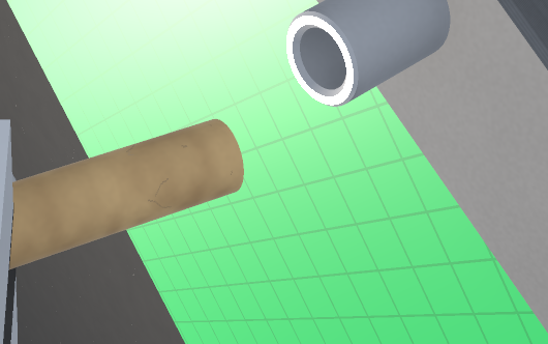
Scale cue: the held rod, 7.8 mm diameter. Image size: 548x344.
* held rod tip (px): (223, 156)
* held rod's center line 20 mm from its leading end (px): (45, 214)
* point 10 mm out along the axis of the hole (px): (257, 95)
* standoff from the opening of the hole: 25.2 mm
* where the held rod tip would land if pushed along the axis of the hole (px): (396, 56)

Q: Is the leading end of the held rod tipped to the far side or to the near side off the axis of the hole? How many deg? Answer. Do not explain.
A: near side, 3°

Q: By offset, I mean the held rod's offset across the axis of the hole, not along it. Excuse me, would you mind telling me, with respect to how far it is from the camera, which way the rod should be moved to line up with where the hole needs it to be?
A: Farther from the camera

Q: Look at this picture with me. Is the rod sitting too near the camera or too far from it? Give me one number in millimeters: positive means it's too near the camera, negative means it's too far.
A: +12.7 mm

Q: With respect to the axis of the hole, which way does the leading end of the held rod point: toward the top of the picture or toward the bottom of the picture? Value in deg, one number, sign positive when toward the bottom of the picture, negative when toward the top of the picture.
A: 10

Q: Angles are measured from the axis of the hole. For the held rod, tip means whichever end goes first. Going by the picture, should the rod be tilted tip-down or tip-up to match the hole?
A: tip-up
